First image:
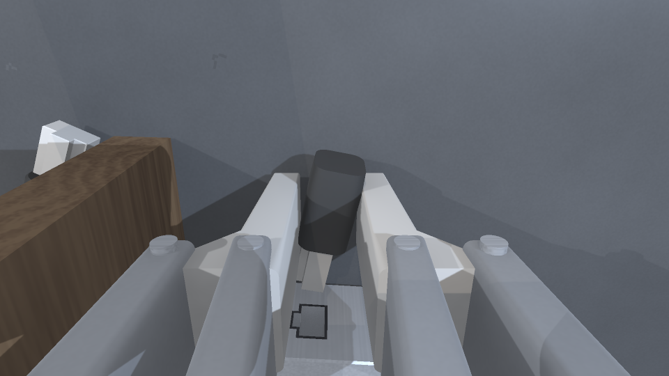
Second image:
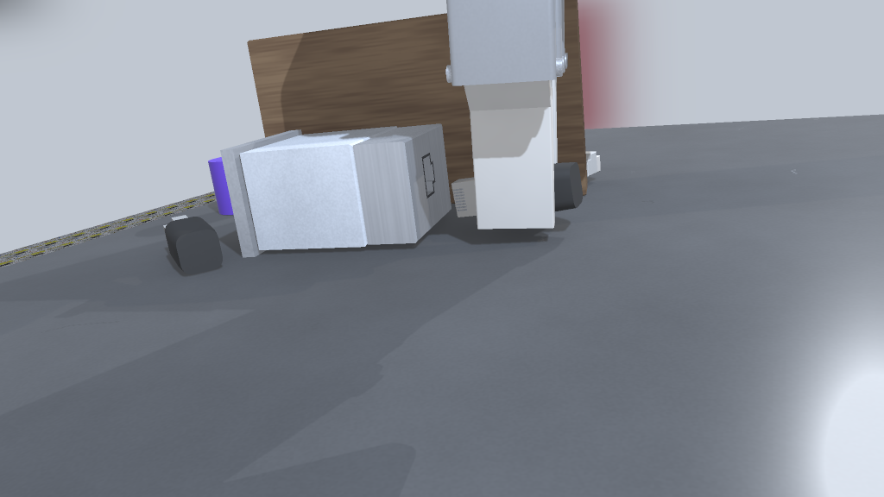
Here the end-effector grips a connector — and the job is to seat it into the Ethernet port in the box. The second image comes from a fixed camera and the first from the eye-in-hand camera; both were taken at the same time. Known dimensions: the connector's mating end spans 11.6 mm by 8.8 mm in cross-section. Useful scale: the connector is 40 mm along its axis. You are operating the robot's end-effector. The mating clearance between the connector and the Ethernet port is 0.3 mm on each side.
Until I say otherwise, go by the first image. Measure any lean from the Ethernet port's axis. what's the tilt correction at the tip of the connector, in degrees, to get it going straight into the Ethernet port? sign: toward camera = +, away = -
+5°

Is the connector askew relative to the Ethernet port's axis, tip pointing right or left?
Left

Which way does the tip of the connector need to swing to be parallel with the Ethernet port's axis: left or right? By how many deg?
7° right

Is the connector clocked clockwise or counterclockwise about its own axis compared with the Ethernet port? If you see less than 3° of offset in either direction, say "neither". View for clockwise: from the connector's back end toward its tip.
neither

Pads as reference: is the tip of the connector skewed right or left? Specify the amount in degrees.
11° left

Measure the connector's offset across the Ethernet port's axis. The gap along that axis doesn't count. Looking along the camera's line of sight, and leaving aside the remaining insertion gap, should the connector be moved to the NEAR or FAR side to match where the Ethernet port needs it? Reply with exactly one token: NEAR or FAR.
NEAR
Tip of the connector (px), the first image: (312, 277)
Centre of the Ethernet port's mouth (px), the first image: (312, 320)
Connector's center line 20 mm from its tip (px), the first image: (325, 225)
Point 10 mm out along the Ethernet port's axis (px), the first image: (314, 293)
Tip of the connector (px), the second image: (457, 198)
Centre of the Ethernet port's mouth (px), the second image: (428, 175)
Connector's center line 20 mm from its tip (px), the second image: (514, 191)
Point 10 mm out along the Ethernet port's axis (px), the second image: (457, 173)
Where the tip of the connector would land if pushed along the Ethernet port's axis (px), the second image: (431, 199)
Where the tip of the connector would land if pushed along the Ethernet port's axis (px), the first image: (311, 301)
